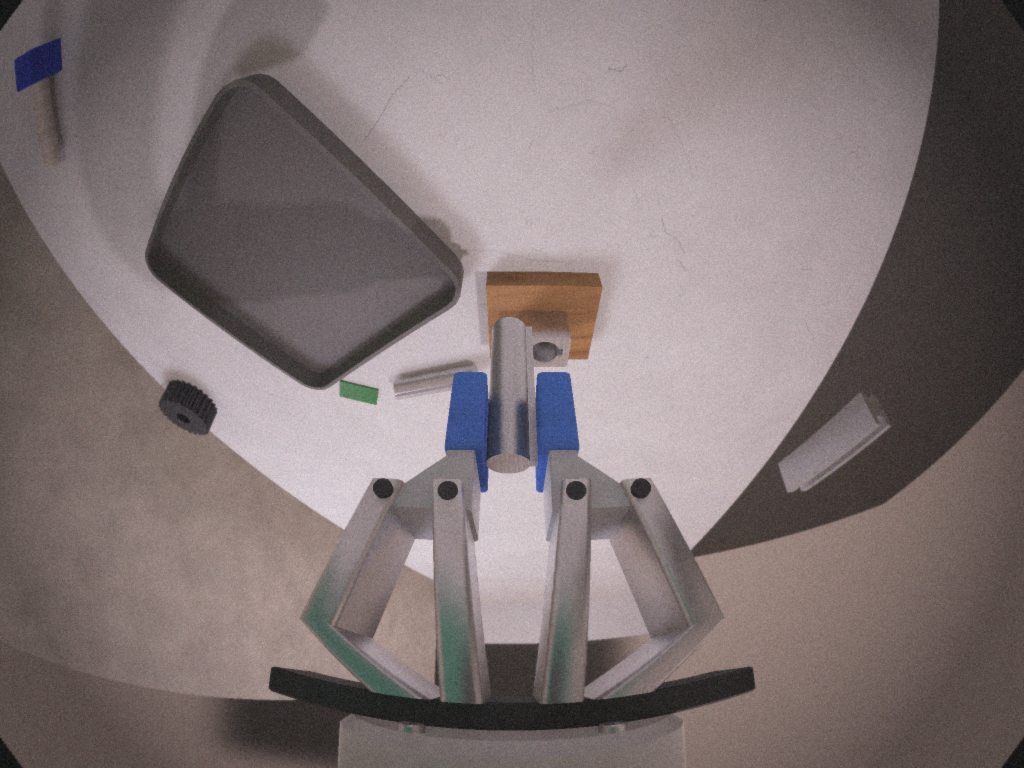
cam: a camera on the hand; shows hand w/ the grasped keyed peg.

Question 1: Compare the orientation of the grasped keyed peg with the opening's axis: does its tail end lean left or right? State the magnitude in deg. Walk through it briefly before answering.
Tip at (509, 329)
50 mm back along its center line: (508, 454)
If it were straight, that would be at (508, 454)
The difference has a component of 0.0 px left
At about 3.61 px/mm, that's 0.0 / 3.61 = 0.0 mm
Its tail end leans asin(0.0 / 50) = 0° that way
Answer: 0°

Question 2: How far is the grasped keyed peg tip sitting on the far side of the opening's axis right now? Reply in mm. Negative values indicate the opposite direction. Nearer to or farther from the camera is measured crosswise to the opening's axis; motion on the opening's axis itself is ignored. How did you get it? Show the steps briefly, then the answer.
Tip at (509, 329), opening at (544, 352)
Gap along the axis ≈ 22.1 mm
Pushed straight in, it lands at (509, 291)
Its miss has a component of 62.3 px toward the camera
Scale that way ≈ 1.71 px/mm
Offset = 62.3 / 1.71 = 36.4 mm
Answer: -36.4

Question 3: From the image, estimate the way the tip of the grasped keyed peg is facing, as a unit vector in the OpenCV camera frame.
[0.00, -0.78, 0.63]

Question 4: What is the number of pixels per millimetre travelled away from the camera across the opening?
1.5

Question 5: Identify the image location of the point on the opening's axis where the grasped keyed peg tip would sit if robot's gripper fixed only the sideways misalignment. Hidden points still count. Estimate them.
(547, 390)
